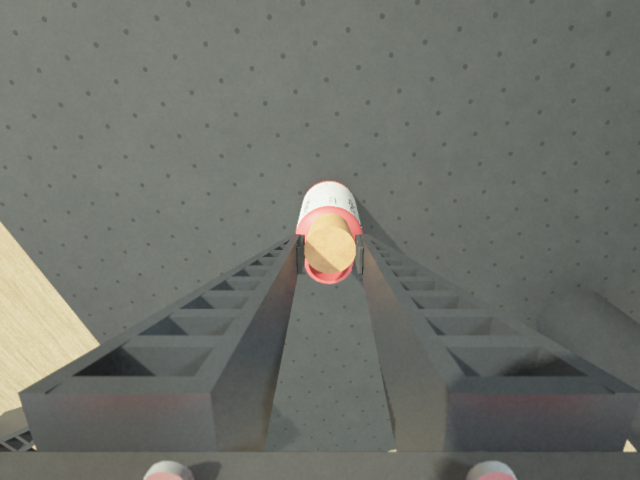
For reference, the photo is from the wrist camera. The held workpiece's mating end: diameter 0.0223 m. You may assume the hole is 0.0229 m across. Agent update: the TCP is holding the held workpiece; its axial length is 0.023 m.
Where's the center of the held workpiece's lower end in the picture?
(330,231)
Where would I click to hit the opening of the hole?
(329,263)
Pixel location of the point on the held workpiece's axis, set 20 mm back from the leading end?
(330,247)
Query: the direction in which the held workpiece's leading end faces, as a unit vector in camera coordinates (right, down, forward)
[0.00, -0.42, 0.91]
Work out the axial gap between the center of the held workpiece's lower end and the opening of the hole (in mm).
3.2 mm
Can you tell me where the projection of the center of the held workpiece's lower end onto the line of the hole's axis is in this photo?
(328,265)
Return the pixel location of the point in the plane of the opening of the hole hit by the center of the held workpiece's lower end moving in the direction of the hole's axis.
(330,229)
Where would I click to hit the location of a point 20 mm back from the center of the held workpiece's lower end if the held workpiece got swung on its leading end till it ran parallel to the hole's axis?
(330,247)
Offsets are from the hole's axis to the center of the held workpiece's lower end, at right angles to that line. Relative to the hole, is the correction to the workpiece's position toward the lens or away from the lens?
Away from the lens
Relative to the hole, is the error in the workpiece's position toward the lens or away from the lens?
Toward the lens
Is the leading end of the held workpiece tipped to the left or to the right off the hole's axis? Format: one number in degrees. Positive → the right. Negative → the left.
0
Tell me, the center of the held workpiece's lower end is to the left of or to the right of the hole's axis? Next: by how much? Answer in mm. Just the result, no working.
Right, 0.5 mm
